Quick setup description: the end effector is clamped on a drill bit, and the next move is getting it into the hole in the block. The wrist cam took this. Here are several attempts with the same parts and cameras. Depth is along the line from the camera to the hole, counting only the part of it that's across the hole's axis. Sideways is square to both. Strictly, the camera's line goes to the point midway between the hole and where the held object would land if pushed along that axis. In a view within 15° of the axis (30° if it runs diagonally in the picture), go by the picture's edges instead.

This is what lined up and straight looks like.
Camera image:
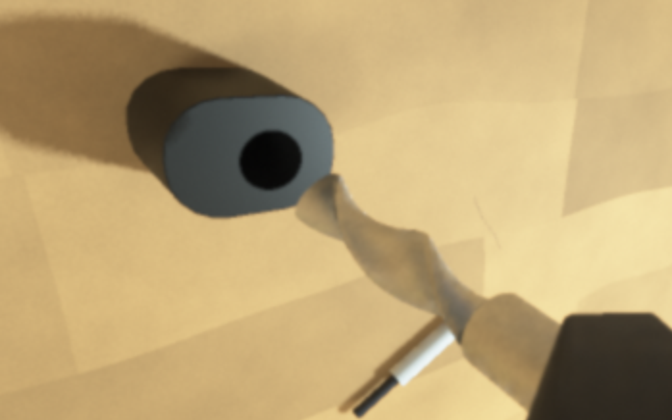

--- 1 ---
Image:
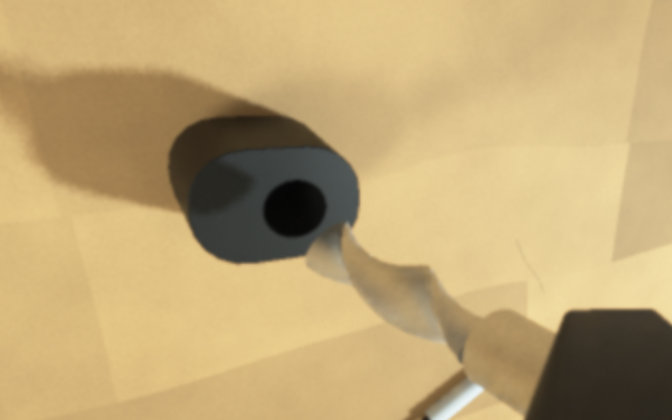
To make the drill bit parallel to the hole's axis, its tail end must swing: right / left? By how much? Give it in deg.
Left, 8.1°
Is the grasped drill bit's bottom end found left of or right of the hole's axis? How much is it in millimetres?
Right, 1 mm
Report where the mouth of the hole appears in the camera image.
(295, 209)

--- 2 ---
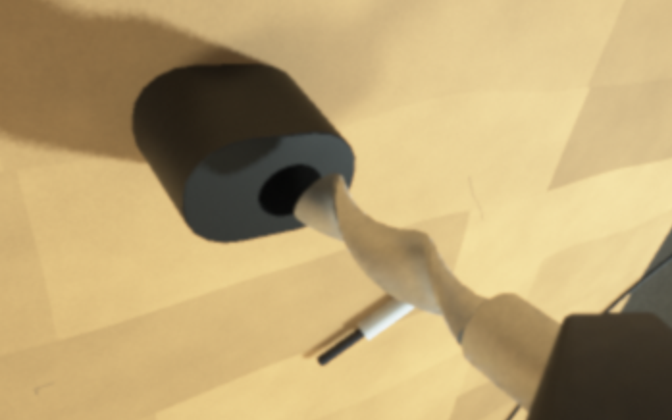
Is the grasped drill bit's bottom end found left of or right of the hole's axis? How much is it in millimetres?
Right, 4 mm
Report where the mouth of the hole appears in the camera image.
(291, 190)

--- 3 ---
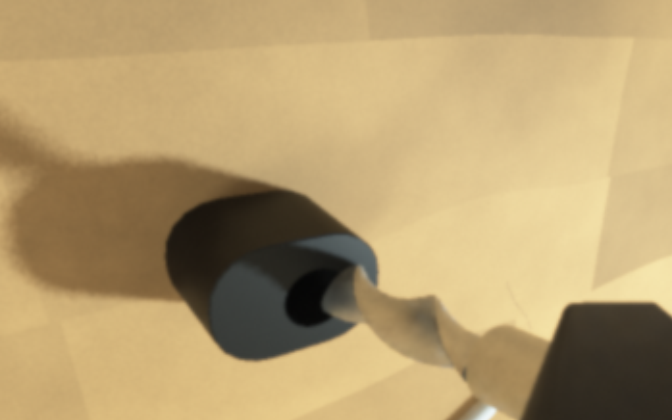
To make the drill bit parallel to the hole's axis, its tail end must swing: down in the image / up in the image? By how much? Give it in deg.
Down, 6.9°
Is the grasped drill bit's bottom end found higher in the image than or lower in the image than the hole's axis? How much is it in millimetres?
Higher, 5 mm
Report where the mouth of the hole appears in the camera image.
(316, 298)

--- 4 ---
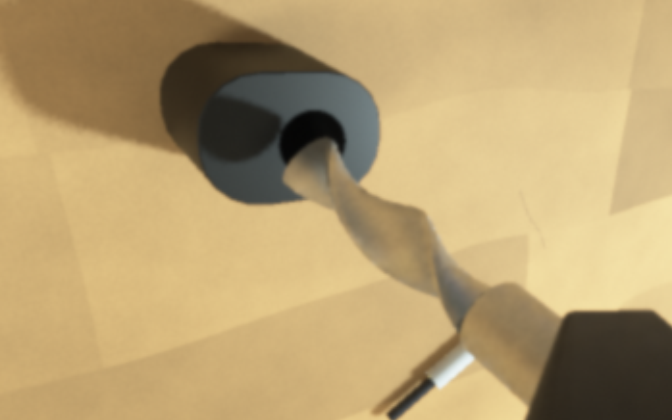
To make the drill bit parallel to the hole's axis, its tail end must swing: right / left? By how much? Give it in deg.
Left, 3.1°
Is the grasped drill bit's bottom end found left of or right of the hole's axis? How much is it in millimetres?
Left, 4 mm
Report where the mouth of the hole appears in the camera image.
(313, 143)

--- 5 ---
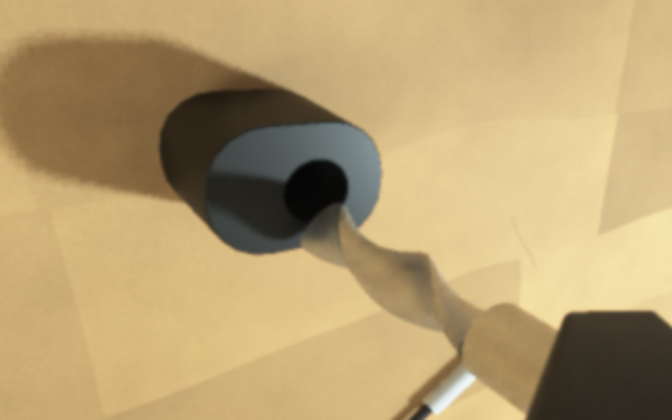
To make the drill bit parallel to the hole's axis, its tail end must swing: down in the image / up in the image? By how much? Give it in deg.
Down, 3.1°
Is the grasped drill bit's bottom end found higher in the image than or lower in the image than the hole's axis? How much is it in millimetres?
Lower, 5 mm
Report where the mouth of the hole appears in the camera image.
(317, 191)

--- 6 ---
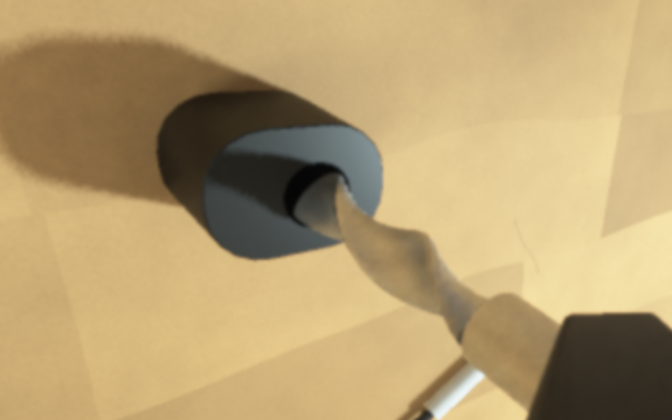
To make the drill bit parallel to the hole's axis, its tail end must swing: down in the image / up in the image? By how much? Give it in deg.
0.0°
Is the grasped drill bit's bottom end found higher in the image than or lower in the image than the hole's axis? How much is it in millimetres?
0 mm
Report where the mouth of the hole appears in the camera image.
(317, 195)

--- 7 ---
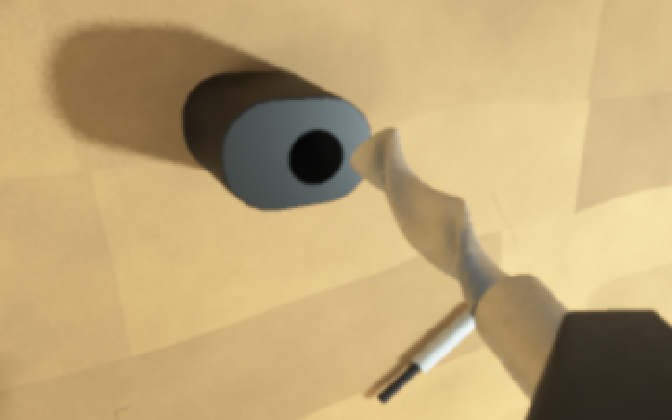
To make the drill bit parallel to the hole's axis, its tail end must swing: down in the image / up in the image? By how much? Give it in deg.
Up, 10.7°
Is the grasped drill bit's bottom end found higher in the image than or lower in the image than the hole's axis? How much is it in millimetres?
Higher, 8 mm
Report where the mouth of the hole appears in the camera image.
(316, 157)
